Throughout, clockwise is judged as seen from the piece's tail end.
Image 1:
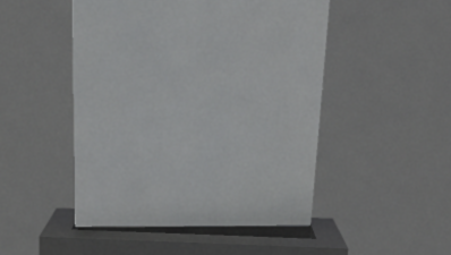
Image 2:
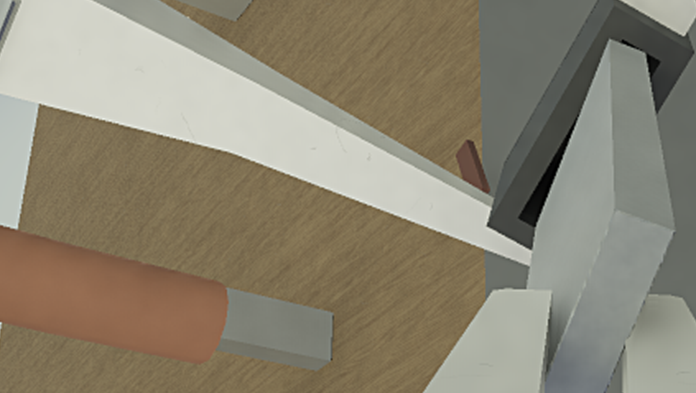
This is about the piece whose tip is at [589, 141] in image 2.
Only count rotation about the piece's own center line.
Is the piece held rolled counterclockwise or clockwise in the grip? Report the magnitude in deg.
Clockwise, 19°
